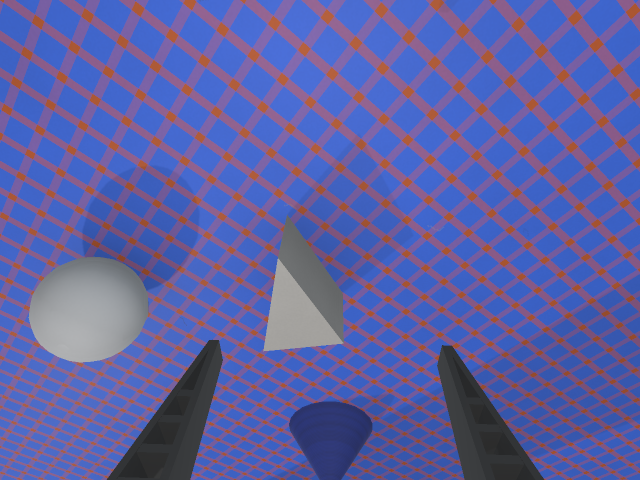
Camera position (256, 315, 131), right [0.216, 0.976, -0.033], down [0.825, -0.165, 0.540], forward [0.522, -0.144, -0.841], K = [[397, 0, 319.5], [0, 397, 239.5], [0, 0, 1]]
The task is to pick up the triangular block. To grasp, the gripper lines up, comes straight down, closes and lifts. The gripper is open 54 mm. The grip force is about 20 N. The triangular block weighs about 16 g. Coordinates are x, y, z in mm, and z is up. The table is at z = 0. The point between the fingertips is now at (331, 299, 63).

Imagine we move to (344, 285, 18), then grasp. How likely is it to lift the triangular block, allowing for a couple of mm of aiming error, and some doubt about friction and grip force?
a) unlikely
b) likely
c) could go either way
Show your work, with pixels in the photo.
Open fingertips: (227, 284) and (375, 287)
Their height above the table: 18 mm
Way in: clear.
The fingers overlap it by 10 mm from their tips.
Width at the pads: 17 mm
Once gripped, the pads press on it about 20° from head-on.
Weight: about 16 g
Center of mass: (298, 294), 7 mm horizontally from the middle of where it's gripped
The pads can hold that.
Answer: b

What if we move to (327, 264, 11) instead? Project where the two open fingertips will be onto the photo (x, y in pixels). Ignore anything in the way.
(163, 245) and (310, 248)
